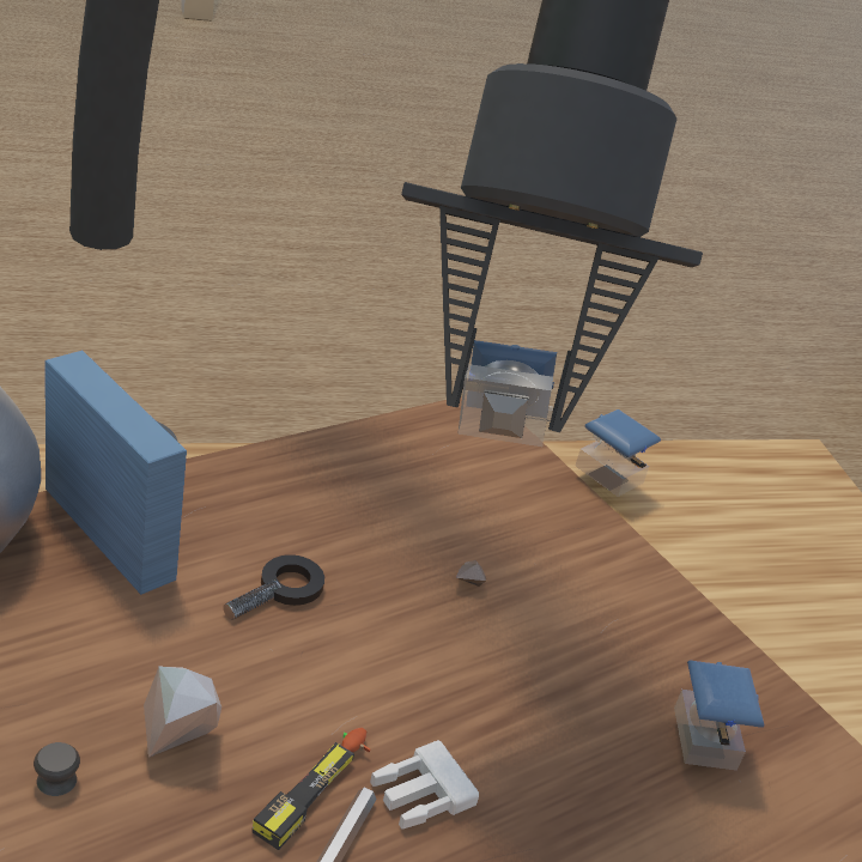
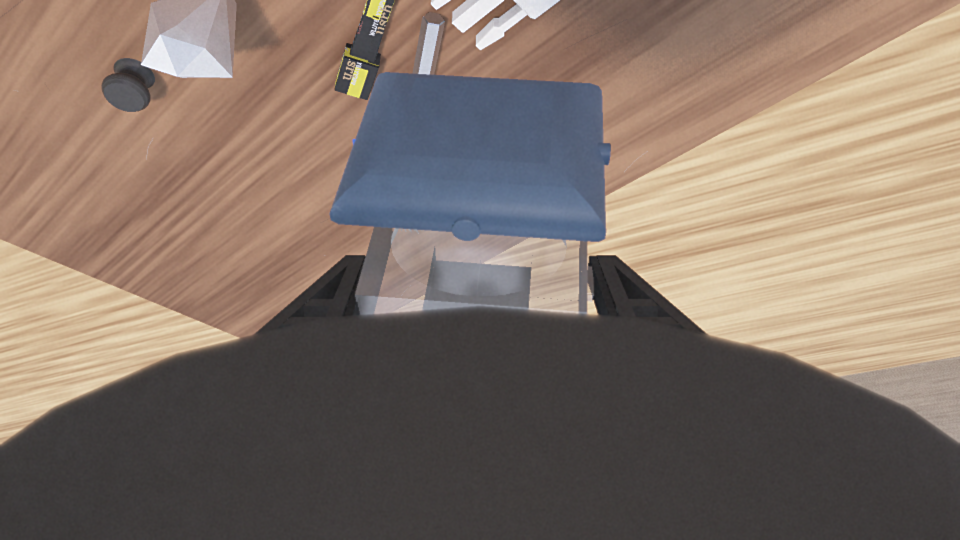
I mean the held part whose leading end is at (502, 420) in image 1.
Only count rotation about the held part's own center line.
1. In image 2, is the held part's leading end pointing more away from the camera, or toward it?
Away
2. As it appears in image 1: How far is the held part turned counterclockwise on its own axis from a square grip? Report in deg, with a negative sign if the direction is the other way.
+6
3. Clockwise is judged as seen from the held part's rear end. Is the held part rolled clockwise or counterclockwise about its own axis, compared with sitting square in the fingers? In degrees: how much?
Clockwise, 6°
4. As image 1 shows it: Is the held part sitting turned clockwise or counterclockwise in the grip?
Counterclockwise
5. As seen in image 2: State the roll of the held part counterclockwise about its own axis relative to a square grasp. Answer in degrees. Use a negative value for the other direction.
-6
